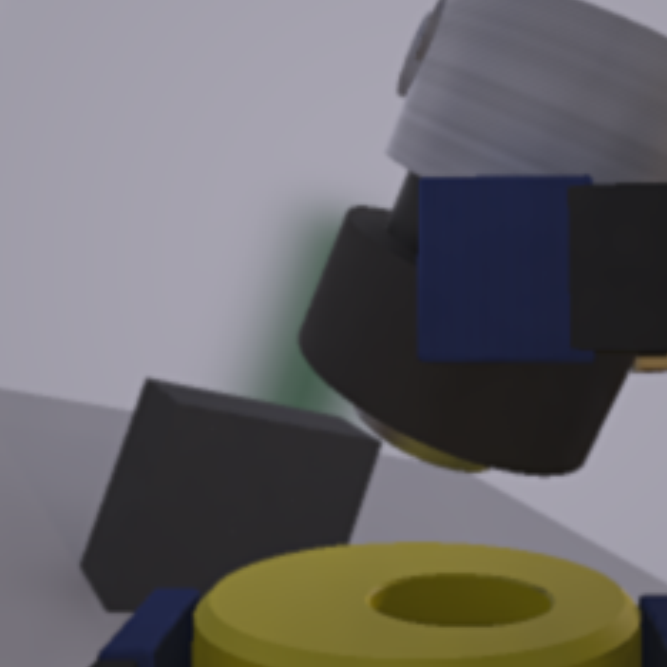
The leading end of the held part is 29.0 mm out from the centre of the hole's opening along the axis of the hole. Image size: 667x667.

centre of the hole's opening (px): (460, 597)
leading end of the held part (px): (426, 427)
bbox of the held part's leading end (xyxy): [353, 387, 497, 472]
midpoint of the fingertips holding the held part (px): (439, 293)
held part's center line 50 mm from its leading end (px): (533, 184)
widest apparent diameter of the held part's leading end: 157 px
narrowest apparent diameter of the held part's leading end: 59 px
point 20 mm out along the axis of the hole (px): (460, 481)
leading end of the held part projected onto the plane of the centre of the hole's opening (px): (425, 587)
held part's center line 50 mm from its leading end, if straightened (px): (428, 169)
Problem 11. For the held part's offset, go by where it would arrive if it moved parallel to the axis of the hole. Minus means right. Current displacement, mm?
6 mm
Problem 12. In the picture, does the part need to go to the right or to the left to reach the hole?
It needs to go to the right.
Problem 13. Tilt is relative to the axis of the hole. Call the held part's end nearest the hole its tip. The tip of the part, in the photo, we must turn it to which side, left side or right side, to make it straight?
right
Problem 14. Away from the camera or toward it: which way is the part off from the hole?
away
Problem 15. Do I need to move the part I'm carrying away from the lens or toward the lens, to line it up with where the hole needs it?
I need to move it toward the lens.
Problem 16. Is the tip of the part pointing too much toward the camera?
No
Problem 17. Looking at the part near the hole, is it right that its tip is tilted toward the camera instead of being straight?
No
